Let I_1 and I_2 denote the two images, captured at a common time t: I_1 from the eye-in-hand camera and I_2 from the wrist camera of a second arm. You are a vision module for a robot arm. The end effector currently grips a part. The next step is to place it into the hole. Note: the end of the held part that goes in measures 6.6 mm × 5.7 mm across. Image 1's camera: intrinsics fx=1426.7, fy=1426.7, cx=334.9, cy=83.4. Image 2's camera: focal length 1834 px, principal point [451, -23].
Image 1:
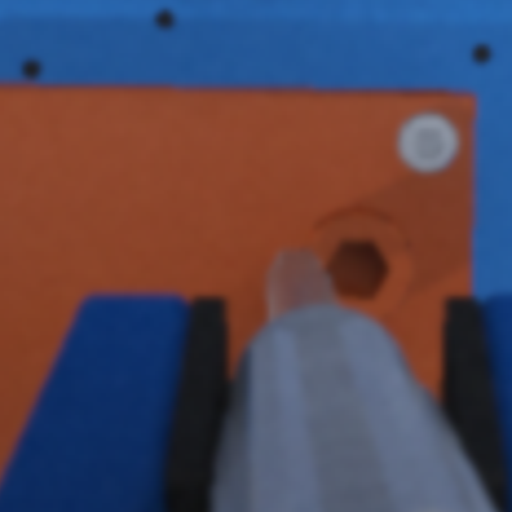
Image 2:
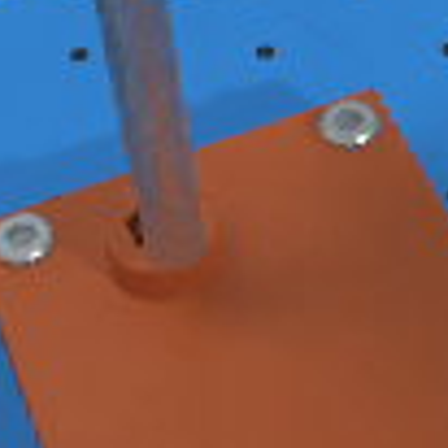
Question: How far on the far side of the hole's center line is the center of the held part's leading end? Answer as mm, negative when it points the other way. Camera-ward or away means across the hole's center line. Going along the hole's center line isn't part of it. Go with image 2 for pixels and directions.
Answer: -6.5
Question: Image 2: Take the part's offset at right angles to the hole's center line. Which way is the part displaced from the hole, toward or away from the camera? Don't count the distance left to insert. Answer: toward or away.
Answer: toward
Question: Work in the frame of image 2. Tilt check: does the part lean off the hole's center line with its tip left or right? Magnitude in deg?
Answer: 1° right
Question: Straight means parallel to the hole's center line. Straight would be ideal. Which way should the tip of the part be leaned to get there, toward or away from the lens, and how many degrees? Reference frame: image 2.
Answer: Away from the lens, 4°
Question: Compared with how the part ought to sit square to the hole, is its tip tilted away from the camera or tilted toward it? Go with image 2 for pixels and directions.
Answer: Toward it
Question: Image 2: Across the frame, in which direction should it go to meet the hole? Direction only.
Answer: left
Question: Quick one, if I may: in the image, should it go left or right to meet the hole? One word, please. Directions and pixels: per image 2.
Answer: left
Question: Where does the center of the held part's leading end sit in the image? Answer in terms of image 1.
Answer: [296, 274]
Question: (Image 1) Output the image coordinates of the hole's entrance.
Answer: [357, 270]
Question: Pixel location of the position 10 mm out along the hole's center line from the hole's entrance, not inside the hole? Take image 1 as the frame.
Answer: [359, 286]
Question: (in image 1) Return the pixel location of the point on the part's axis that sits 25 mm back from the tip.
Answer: [306, 323]
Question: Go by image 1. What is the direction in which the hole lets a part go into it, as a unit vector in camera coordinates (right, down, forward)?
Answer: [0.00, -0.04, 1.00]
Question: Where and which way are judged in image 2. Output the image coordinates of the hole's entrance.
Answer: [158, 223]
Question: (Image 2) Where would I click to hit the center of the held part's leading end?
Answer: [176, 250]
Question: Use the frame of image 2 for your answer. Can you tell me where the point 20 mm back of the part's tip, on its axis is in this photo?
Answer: [152, 120]
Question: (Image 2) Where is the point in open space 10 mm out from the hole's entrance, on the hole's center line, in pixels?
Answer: [148, 166]
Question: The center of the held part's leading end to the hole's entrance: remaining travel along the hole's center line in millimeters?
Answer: 3.2 mm
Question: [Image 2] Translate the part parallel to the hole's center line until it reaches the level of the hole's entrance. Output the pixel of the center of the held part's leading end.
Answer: [179, 268]
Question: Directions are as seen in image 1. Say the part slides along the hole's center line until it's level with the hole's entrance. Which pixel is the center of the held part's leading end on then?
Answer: [297, 269]
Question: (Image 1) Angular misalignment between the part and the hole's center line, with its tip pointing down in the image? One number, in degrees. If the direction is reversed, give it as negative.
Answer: 0
